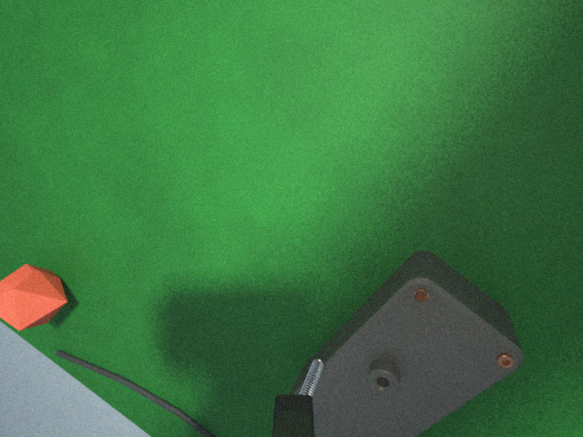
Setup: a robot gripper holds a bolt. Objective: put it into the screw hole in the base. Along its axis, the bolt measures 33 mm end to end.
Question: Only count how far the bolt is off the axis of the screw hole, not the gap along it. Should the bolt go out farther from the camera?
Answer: Yes
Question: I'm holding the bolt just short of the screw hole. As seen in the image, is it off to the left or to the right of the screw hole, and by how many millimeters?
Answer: To the left, 22 mm
